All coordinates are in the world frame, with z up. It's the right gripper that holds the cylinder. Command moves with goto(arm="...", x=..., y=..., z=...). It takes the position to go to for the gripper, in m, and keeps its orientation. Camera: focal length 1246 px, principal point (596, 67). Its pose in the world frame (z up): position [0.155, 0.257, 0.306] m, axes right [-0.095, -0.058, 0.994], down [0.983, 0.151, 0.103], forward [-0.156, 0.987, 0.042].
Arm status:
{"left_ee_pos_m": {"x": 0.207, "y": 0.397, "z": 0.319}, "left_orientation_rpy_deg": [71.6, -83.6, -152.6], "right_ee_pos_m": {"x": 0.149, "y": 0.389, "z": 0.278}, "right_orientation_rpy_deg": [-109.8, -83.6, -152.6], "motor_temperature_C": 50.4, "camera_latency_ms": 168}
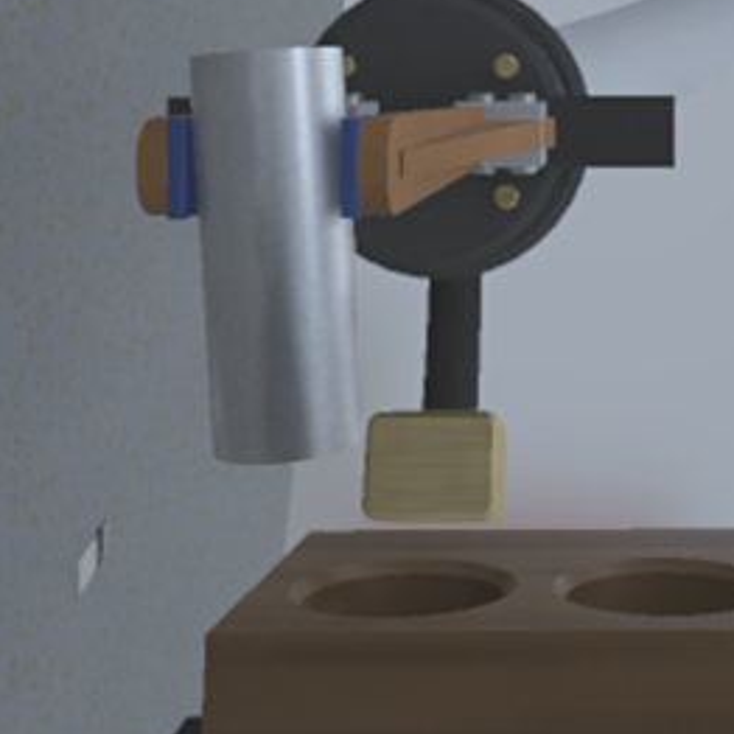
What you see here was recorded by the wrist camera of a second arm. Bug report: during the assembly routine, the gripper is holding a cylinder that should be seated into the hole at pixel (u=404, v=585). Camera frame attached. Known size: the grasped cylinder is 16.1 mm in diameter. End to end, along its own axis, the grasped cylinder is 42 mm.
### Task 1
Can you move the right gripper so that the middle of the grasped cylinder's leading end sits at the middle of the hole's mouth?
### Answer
goto(arm="right", x=0.161, y=0.383, z=0.292)
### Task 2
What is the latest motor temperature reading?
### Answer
50.4 C
